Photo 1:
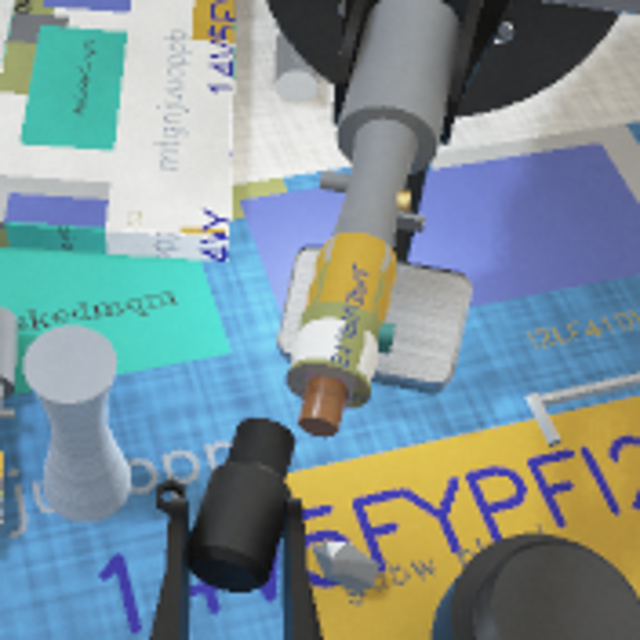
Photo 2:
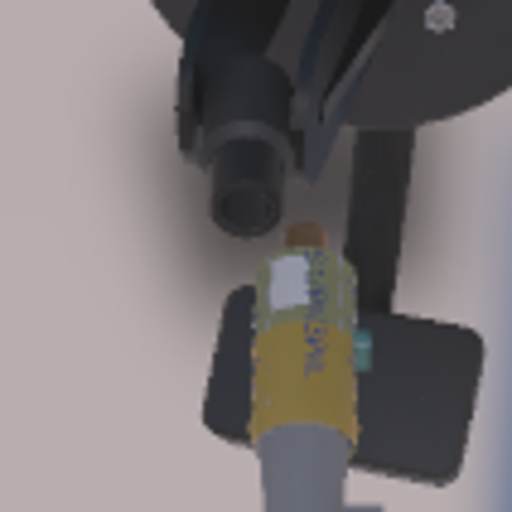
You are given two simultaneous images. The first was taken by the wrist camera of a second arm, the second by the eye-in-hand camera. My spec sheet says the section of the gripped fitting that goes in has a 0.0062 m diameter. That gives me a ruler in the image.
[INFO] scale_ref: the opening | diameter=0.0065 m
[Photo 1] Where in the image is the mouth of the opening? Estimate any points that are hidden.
(266, 436)
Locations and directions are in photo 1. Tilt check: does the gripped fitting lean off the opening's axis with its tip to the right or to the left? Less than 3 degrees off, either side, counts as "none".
none
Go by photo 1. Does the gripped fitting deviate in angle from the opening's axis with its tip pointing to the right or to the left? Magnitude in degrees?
2 degrees right
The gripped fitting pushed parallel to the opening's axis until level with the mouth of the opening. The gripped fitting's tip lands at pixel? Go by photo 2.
(305, 233)
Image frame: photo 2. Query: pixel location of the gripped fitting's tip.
(305, 238)
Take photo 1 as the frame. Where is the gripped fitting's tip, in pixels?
(318, 427)
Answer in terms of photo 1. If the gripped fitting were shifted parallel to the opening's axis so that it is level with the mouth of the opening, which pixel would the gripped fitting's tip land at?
(316, 432)
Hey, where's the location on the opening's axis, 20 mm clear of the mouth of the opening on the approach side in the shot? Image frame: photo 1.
(296, 337)
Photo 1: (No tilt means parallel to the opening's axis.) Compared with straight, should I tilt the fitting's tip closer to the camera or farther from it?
Closer to the camera.
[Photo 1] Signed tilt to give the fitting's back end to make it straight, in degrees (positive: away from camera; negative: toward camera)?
+7°
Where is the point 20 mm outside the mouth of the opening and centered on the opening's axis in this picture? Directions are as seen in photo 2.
(243, 325)
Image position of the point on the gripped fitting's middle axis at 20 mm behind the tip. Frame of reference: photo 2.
(304, 367)
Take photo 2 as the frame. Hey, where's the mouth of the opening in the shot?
(246, 209)
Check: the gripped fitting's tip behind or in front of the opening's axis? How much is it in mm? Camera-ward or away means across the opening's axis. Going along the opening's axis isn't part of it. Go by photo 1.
4.7 mm in front
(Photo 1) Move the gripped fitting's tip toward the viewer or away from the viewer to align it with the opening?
away
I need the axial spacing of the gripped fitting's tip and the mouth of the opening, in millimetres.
0.9
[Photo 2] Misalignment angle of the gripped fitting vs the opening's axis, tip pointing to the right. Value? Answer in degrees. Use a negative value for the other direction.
1
